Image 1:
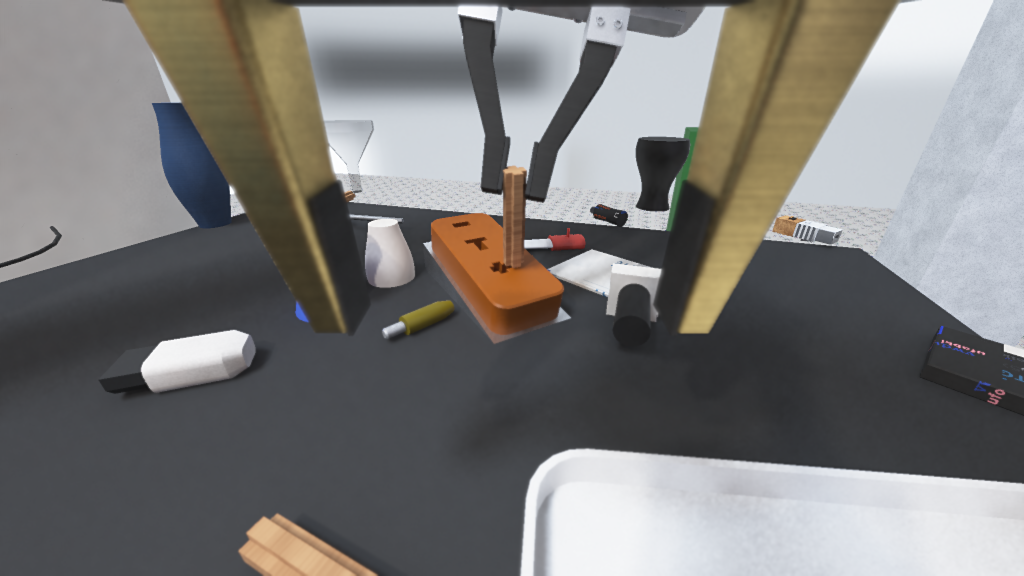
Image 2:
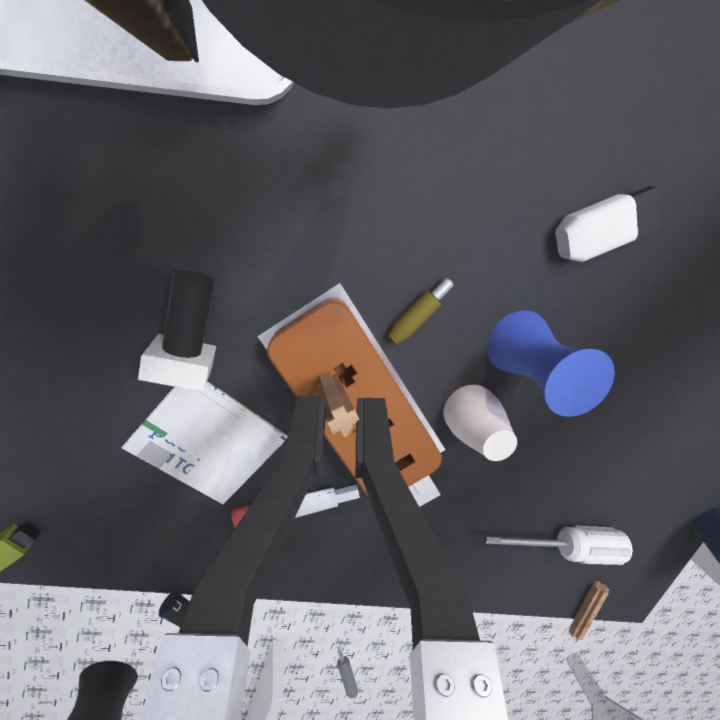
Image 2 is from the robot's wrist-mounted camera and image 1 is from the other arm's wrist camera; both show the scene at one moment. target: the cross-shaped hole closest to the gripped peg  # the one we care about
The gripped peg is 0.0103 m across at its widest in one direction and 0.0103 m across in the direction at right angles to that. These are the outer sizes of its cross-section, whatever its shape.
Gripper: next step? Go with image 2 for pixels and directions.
Swing the gripped peg's tail end 5° left and 2° farther from the camera, pivoting on its tip. Turn it 9° counterclockwise, as seen from its tail end. Move the gripped peg 7.1 mm right and 2.9 mm closer to the camera. Then guide it straight in.

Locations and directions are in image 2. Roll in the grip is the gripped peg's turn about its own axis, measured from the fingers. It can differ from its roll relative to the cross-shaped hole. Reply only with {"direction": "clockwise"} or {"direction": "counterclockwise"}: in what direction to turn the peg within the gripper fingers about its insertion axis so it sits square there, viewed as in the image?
{"direction": "clockwise"}
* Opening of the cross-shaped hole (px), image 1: [500, 267]
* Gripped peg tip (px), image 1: [513, 262]
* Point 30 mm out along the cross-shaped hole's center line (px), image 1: [504, 217]
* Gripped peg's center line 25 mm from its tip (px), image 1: [514, 222]
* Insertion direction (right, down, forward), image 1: [-0.09, 0.80, 0.59]
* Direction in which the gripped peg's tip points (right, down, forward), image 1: [-0.01, 0.78, 0.63]
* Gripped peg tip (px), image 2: [329, 384]
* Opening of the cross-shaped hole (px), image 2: [344, 375]
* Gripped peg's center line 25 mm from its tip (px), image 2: [335, 399]
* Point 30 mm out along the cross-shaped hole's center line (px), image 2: [347, 396]
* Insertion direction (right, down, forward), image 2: [-0.07, -0.24, 0.97]
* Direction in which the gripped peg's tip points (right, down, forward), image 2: [-0.15, -0.19, 0.97]
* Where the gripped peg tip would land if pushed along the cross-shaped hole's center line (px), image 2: [329, 383]
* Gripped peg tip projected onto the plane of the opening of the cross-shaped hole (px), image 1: [513, 265]
